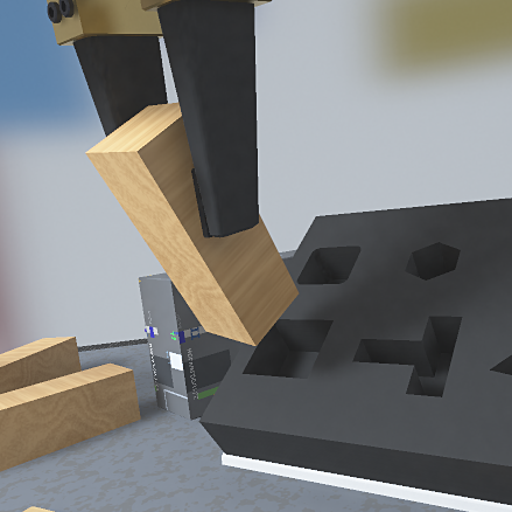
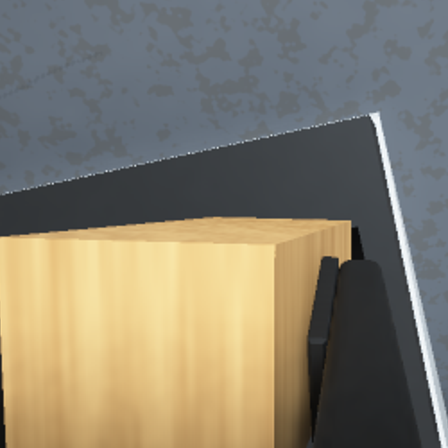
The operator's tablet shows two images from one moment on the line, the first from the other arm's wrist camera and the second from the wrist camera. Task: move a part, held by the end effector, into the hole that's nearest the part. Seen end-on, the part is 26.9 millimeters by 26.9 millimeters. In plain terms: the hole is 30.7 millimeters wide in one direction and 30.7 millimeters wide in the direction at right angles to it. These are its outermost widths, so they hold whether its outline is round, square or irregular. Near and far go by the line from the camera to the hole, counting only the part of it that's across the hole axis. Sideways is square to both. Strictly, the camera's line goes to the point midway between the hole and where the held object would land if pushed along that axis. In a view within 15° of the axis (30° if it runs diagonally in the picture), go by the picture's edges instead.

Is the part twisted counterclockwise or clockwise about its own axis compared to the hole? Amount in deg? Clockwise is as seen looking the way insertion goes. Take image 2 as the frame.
Clockwise, 13°
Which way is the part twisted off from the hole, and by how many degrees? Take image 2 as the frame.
Clockwise, 13°
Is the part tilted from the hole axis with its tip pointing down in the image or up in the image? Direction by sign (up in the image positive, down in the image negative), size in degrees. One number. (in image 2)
0
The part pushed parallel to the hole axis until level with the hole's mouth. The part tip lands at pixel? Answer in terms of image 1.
(280, 360)
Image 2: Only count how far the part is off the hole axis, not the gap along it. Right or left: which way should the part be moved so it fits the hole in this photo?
right
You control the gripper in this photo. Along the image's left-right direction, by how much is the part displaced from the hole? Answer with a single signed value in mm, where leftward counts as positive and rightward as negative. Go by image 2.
+1 mm
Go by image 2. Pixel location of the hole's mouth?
(308, 303)
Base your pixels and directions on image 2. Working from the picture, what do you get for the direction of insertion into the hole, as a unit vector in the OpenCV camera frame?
[0.04, -0.14, 0.99]
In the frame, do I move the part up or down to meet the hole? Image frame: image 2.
down
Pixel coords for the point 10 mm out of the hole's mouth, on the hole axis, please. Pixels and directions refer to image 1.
(278, 330)
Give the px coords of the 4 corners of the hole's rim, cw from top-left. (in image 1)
(271, 319), (333, 320), (307, 379), (241, 373)
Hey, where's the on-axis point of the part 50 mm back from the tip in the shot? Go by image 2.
(213, 331)
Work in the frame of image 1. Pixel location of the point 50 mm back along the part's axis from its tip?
(187, 202)
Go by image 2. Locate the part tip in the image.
(282, 287)
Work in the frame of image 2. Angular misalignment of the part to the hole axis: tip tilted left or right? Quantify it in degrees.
0°
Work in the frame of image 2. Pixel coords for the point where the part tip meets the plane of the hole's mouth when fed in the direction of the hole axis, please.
(303, 273)
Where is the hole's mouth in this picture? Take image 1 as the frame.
(288, 346)
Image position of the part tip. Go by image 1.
(252, 312)
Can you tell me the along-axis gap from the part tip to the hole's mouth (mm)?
27 mm
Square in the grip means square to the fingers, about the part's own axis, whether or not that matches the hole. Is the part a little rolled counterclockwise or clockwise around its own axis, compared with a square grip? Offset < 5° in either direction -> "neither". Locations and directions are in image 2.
neither
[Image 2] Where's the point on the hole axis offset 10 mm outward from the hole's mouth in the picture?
(301, 309)
